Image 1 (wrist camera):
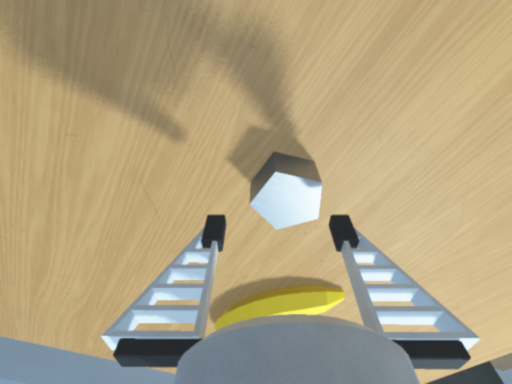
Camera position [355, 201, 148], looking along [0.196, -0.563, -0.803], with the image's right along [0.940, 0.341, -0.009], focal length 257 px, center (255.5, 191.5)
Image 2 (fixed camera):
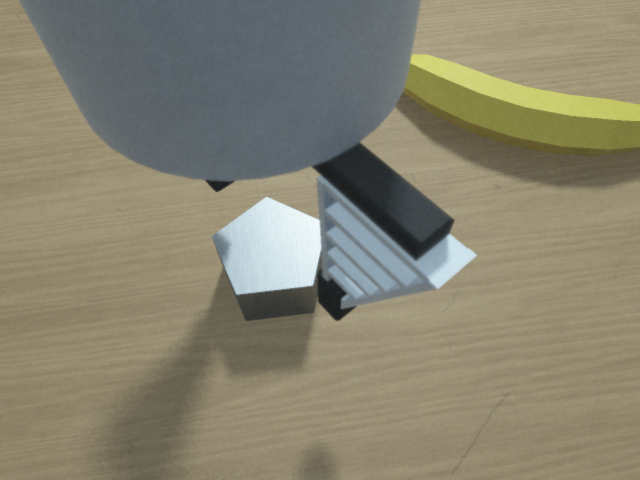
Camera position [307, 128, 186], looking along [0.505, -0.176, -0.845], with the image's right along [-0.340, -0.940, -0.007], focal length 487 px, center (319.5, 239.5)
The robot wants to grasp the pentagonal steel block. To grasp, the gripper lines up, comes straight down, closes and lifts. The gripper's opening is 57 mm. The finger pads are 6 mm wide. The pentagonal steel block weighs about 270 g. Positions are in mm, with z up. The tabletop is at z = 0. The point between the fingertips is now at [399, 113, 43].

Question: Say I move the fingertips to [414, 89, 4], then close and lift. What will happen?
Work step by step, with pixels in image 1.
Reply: Open fingertips: [242, 212] and [319, 212]
Their height above the table: 4 mm
Way in: clear.
The fingers overlap it by 20 mm from their tips.
They meet a corner or a slope.
That's too steep for friction to hold.
Answer: It slips out as the fingers close.

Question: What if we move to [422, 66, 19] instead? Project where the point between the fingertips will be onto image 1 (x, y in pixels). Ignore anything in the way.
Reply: [279, 248]

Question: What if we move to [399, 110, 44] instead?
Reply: [276, 224]

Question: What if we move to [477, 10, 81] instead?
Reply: [324, 382]

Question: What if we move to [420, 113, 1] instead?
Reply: [302, 187]

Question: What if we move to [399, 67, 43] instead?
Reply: [250, 268]
